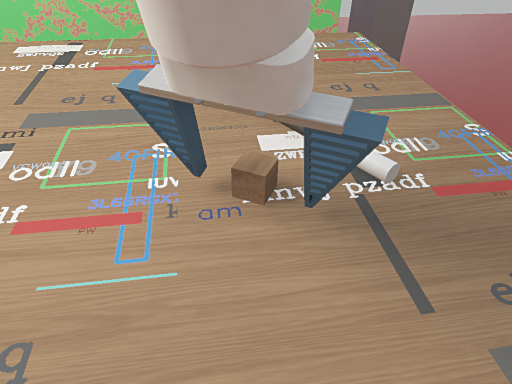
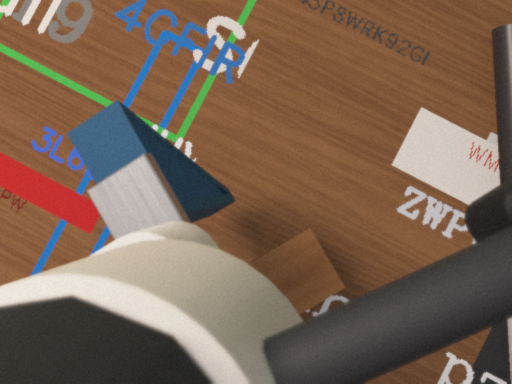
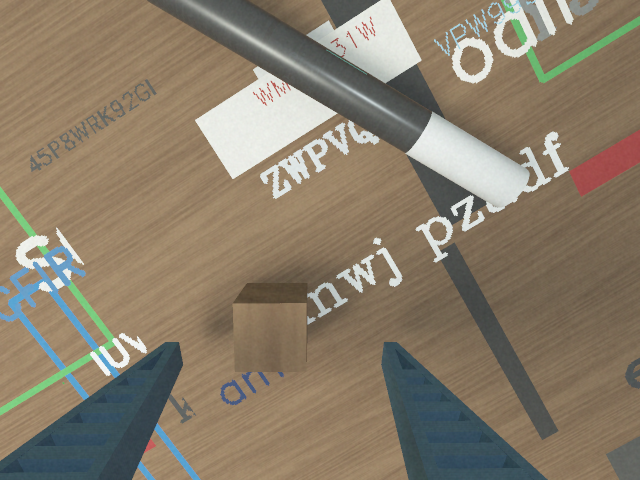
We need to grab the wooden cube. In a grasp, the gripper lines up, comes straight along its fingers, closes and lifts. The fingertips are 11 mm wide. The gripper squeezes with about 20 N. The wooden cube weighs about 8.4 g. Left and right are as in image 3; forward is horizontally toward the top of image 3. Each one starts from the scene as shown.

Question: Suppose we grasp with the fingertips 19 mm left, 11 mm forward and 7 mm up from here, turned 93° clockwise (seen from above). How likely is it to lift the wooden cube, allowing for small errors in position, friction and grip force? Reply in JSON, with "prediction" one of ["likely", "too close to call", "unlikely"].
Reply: {"prediction": "unlikely"}

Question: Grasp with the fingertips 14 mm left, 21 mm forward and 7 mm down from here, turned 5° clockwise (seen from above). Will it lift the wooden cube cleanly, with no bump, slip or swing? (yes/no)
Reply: yes

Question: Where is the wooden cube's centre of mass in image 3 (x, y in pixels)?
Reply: (274, 323)
